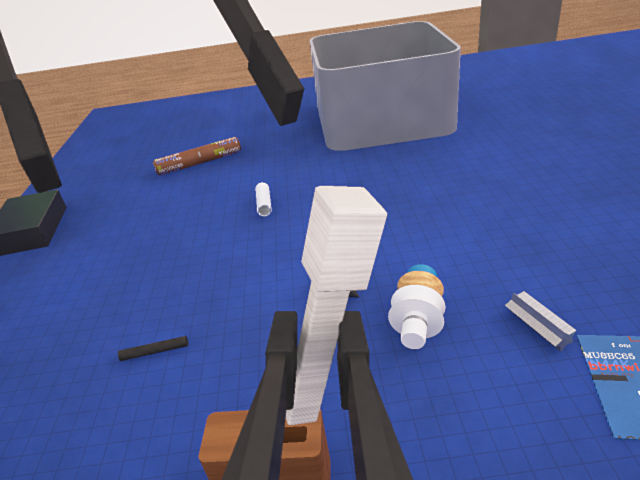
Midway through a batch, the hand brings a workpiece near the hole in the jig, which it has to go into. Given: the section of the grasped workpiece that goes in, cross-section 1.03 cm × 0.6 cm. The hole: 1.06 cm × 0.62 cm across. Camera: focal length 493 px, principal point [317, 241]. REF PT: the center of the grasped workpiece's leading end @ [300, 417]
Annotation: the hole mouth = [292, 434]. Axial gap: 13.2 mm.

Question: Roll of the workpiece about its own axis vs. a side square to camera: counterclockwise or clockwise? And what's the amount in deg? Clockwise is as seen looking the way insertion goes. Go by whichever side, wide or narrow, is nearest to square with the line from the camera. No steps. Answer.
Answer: Counterclockwise, 27°
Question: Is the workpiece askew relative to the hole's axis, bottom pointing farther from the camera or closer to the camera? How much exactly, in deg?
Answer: Closer, 2°
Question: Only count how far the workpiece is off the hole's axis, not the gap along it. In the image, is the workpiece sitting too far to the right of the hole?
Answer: Yes
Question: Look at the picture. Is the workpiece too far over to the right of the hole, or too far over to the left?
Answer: right
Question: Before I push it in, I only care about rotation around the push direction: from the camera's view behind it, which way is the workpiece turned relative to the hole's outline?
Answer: Counterclockwise
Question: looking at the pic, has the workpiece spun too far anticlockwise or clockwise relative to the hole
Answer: anticlockwise
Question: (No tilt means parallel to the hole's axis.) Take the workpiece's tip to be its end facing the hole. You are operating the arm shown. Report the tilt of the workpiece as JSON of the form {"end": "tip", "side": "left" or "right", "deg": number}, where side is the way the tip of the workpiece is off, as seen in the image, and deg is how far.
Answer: {"end": "tip", "side": "left", "deg": 18}
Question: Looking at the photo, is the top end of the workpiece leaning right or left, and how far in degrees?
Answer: Right, 18°
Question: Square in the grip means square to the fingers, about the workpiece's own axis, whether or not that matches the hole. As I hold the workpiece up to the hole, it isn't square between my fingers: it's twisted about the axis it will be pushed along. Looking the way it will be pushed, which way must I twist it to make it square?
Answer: Clockwise
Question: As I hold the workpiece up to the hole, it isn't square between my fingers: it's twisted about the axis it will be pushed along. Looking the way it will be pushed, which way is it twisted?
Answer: Counterclockwise
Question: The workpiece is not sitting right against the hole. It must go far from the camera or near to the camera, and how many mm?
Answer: Far from the camera, by 4 mm.
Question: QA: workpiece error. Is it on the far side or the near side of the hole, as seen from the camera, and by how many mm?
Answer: Near side, 4 mm
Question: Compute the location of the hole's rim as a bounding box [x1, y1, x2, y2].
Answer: [276, 425, 307, 443]
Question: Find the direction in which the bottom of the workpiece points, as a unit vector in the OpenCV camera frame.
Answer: [-0.18, 0.86, 0.48]
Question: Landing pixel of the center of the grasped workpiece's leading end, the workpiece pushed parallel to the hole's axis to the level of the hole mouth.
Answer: [305, 440]
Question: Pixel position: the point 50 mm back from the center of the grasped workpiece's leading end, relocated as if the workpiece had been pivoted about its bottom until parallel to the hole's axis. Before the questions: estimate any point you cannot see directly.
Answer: [274, 308]
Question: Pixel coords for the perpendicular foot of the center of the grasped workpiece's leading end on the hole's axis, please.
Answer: [286, 411]
